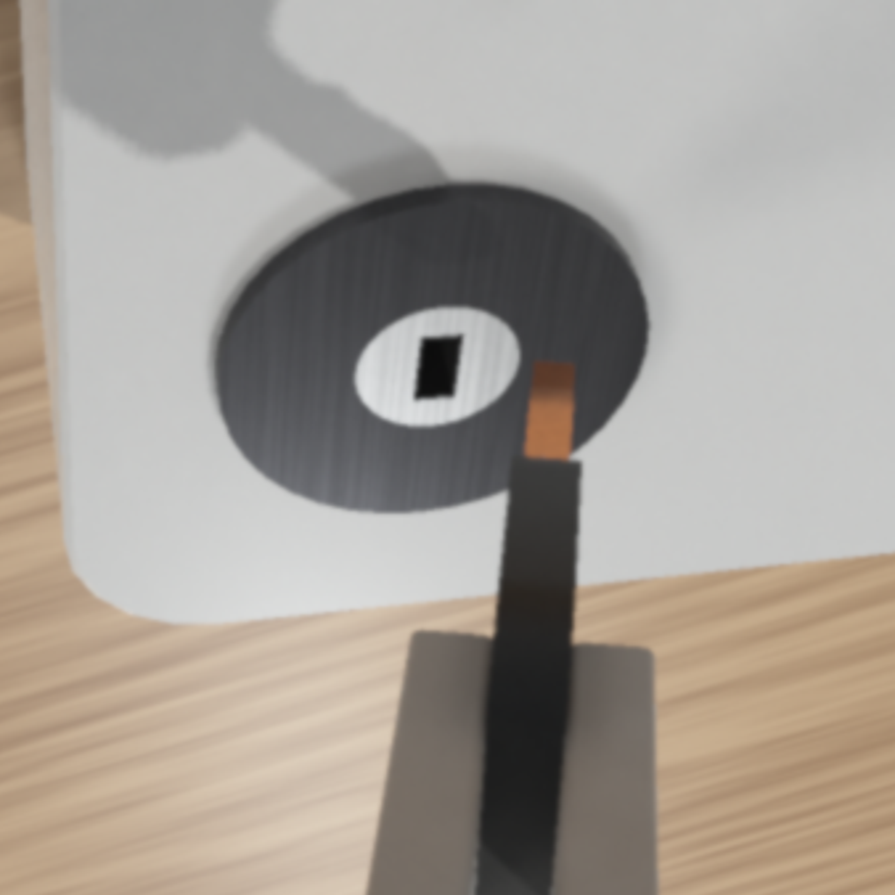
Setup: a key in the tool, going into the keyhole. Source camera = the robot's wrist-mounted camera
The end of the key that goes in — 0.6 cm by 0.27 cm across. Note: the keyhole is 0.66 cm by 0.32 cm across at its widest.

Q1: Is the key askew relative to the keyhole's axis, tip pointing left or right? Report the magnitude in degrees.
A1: 10.3 degrees right
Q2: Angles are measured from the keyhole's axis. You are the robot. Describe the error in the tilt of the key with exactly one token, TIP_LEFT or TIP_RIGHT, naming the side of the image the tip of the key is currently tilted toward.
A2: TIP_RIGHT
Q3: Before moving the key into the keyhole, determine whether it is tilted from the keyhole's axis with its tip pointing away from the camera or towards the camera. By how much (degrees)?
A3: 24.1 degrees away
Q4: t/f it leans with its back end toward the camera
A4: true
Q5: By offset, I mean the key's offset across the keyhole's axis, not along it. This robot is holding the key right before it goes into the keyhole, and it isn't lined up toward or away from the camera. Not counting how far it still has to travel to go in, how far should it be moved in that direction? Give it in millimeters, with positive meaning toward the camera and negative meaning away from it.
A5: -7.0 mm
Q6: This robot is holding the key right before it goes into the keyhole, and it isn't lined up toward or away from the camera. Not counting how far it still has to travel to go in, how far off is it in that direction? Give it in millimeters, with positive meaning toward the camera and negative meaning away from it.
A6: +7.0 mm
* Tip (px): x=553, y=374
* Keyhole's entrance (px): x=437, y=367
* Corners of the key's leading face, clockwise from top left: x=534, y=360, x=574, y=363, x=572, y=387, x=533, y=384
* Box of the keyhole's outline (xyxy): [412, 333, 464, 400]
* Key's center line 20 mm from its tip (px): x=542, y=520
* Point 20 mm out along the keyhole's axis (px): x=496, y=581
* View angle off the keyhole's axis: 47.0 degrees
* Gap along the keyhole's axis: 10.2 mm
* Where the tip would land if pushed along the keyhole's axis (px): x=520, y=271
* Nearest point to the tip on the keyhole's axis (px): x=466, y=471
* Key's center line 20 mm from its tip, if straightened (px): x=630, y=607
